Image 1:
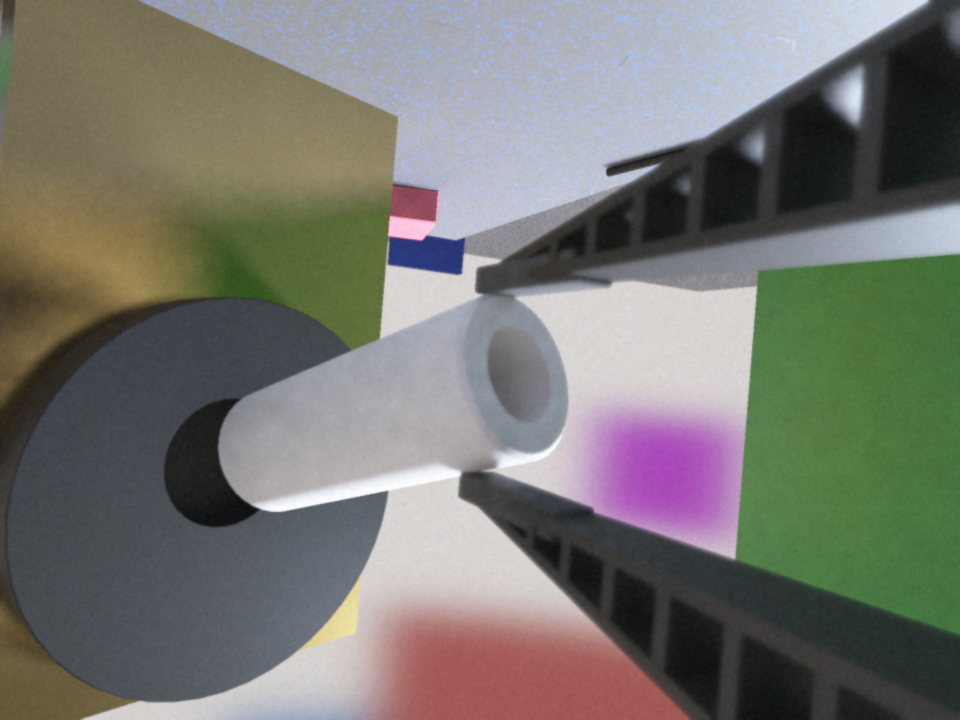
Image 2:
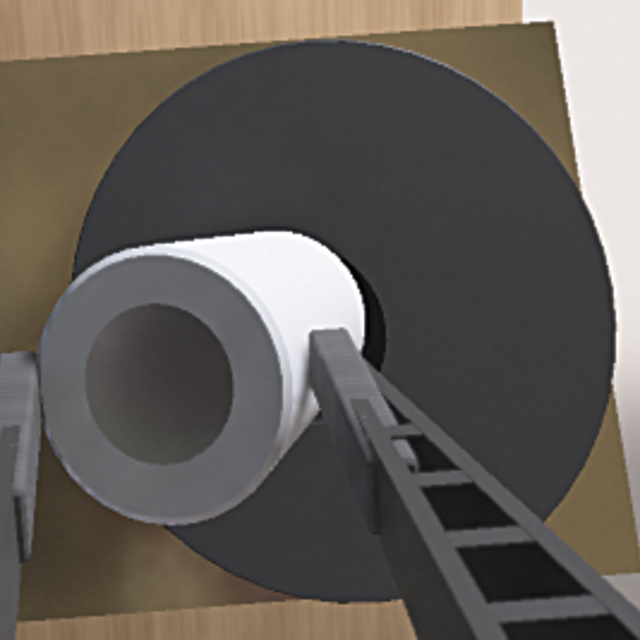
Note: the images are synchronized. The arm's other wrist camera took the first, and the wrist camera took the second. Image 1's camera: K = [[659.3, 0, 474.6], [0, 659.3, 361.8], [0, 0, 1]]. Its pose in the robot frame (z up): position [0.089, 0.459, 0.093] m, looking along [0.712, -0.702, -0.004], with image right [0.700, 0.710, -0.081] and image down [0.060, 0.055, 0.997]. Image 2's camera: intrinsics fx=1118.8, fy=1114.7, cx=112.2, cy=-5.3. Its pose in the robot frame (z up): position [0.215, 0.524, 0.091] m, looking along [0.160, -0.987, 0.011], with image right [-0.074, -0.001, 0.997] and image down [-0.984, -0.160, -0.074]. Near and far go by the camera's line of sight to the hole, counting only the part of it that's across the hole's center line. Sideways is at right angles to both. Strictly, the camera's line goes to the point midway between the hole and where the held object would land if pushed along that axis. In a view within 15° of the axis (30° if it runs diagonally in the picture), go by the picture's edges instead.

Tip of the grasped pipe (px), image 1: x=276, y=449
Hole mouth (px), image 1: x=229, y=462
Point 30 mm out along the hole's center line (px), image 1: x=285, y=480
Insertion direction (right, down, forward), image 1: [-0.75, -0.06, 0.66]
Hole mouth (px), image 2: x=298, y=333
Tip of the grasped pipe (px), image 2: x=278, y=317
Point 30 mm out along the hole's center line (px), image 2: x=323, y=346
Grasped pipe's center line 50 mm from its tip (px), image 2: x=224, y=347
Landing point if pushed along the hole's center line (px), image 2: x=267, y=312
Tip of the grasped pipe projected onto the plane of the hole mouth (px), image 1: x=246, y=441
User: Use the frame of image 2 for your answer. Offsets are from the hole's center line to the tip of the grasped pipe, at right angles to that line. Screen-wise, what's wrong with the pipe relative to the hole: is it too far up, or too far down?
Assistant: It's too far up on the screen.
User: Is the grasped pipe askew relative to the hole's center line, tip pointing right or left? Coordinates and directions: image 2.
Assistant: Right
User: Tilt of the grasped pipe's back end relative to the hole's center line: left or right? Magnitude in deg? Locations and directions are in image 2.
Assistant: Left, 18°
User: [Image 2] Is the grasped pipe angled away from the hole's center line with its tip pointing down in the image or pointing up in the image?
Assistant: Up
